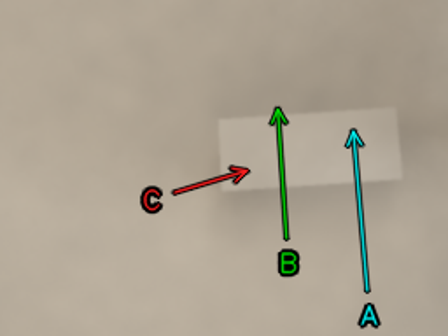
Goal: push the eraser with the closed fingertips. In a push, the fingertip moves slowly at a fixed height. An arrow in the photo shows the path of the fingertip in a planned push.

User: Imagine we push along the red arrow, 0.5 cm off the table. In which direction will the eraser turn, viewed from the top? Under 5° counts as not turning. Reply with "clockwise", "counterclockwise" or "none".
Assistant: none
